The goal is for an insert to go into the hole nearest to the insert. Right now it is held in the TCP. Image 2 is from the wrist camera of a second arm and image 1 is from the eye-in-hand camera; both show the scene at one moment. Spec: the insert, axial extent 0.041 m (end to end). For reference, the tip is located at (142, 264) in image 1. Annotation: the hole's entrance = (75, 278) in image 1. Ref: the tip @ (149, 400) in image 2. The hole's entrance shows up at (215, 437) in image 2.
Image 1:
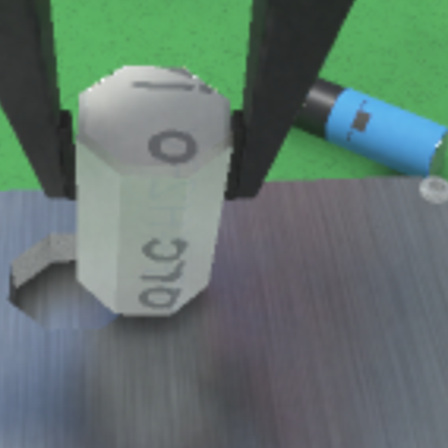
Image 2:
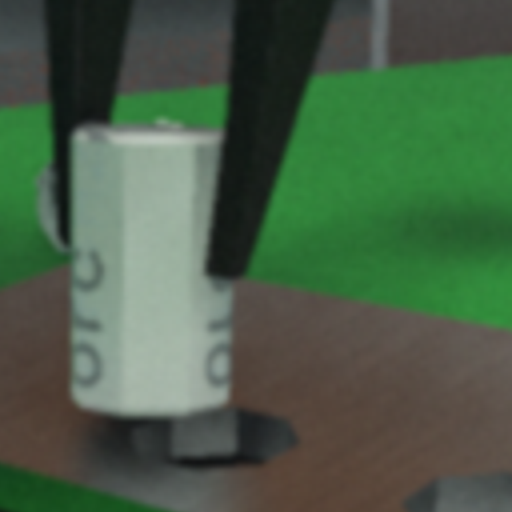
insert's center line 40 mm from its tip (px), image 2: (154, 134)
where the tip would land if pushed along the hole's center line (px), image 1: (143, 276)
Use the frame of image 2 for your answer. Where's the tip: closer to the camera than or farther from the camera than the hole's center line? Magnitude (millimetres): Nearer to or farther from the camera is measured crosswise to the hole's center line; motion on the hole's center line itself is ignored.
farther, 7.9 mm
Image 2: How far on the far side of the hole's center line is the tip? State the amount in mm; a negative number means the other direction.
7.9
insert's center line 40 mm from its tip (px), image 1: (154, 116)
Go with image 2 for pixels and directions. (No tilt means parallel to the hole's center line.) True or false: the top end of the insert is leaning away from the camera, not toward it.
True
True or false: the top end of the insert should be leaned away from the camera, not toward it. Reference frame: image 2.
False
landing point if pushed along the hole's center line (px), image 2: (149, 420)
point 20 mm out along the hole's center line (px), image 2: (213, 310)
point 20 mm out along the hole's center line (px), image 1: (68, 201)
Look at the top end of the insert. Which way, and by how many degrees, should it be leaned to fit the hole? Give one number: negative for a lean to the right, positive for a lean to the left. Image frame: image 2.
+3°
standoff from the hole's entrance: 3.3 mm
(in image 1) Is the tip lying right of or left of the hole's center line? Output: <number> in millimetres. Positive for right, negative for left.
12.9
